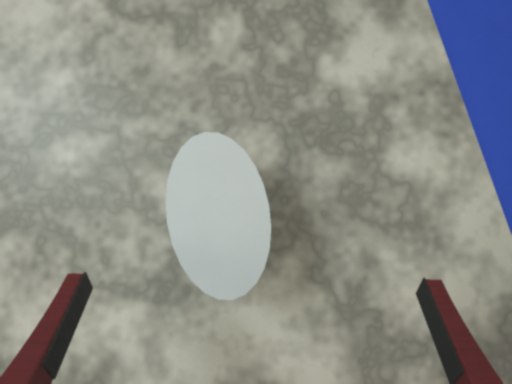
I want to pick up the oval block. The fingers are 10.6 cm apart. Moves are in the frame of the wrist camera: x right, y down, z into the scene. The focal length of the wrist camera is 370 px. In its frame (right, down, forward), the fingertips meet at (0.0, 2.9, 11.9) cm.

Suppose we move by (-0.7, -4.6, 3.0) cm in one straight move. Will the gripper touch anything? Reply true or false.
false
